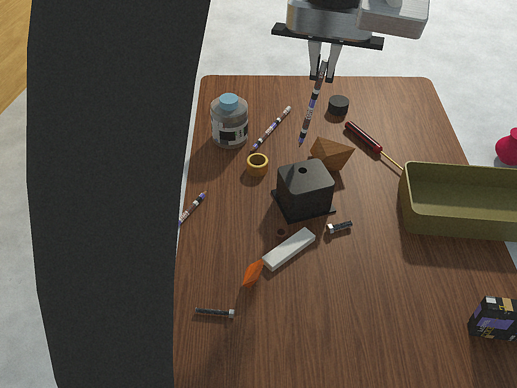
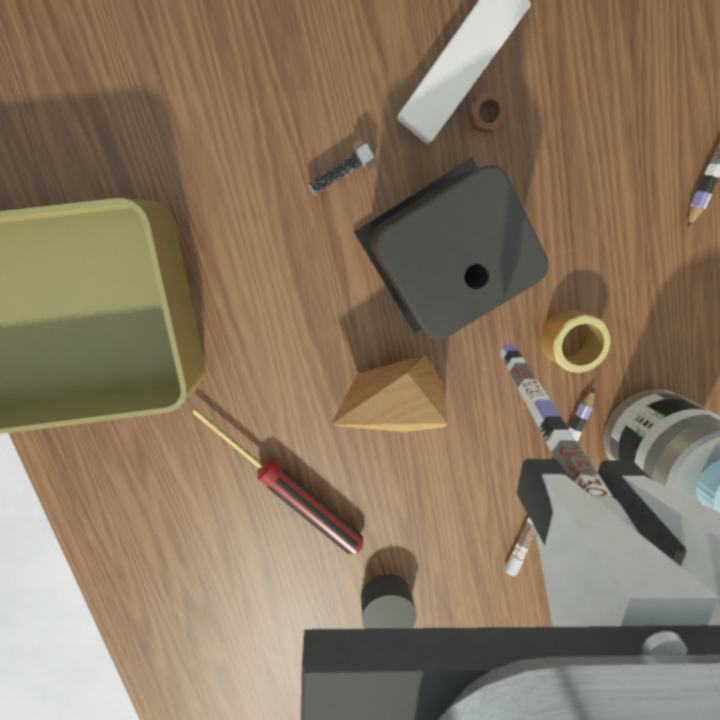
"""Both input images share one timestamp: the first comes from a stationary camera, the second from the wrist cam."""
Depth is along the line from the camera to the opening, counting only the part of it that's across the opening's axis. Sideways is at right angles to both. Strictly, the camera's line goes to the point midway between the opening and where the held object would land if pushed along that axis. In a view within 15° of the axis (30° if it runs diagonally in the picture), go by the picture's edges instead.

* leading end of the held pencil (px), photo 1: (299, 147)
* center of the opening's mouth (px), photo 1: (302, 170)
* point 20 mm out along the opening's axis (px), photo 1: (303, 159)
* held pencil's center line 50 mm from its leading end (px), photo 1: (308, 117)
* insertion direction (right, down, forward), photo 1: [-0.01, 0.68, 0.73]
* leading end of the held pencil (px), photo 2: (504, 345)
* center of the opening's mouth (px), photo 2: (476, 276)
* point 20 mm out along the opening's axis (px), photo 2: (490, 282)
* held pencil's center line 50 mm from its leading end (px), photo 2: (530, 389)
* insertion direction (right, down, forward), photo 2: [-0.07, -0.27, 0.96]
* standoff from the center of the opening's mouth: 15 mm
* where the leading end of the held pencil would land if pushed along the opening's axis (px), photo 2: (494, 337)
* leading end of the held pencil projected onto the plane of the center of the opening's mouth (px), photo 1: (298, 155)
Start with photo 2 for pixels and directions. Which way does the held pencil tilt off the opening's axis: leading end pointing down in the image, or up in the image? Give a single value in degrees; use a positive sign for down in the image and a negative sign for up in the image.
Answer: -7
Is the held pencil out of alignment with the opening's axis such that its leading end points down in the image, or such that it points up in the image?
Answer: up
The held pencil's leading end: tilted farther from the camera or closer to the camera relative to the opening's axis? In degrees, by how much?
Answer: farther, 6 degrees
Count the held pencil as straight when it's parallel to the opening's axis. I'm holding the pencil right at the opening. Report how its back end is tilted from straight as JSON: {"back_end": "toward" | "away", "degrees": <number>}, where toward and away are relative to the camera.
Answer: {"back_end": "toward", "degrees": 6}
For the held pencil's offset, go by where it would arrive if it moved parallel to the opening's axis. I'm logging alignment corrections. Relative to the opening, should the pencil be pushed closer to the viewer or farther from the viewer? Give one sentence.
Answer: It should be pushed closer to the viewer.
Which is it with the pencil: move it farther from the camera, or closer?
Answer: Move it closer to the camera, 23 mm.
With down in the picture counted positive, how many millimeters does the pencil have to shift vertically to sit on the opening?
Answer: -19 mm
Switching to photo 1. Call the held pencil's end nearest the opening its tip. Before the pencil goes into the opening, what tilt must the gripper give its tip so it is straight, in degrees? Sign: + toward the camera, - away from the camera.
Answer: -3°
